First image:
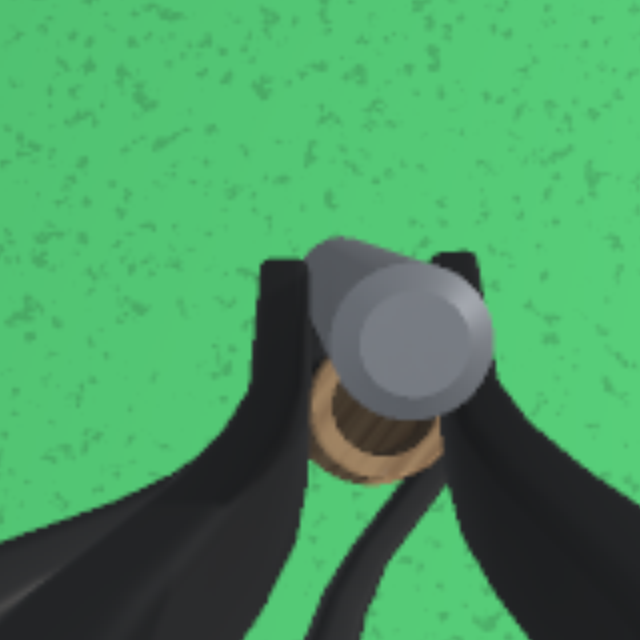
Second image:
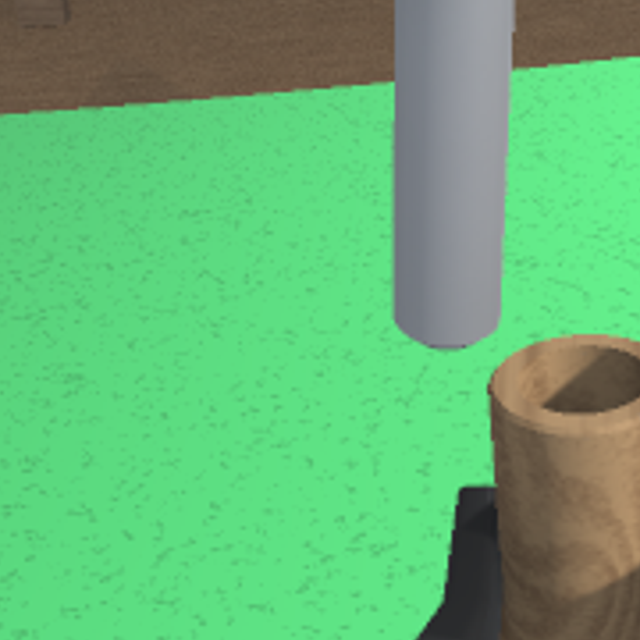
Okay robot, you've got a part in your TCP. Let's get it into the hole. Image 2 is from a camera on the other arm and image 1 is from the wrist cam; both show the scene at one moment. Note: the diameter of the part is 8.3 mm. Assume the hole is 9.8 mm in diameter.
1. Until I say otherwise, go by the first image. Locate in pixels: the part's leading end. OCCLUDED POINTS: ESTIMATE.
(341, 279)
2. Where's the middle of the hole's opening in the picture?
(385, 405)
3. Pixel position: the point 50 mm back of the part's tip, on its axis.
(383, 316)
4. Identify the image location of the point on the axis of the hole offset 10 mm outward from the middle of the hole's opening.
(392, 404)
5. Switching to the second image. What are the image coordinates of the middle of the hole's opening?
(583, 378)
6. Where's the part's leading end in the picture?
(446, 330)
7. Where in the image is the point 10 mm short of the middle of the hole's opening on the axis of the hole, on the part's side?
(578, 258)
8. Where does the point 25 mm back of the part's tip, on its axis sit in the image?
(453, 38)
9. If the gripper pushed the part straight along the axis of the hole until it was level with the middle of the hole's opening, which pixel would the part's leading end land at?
(447, 335)
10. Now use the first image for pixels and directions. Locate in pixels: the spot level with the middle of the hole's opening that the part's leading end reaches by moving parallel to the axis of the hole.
(341, 280)
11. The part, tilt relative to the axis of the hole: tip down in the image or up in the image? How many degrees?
Up, 8°
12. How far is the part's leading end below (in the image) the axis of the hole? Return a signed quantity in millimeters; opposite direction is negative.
-12.2
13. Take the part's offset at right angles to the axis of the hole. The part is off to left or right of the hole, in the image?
Left
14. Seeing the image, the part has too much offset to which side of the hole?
The left
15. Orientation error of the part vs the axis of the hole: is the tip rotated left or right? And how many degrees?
Left, 1°
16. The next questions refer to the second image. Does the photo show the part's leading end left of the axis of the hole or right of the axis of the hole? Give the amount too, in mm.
Left, 10.1 mm
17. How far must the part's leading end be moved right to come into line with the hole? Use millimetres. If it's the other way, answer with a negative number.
10.1
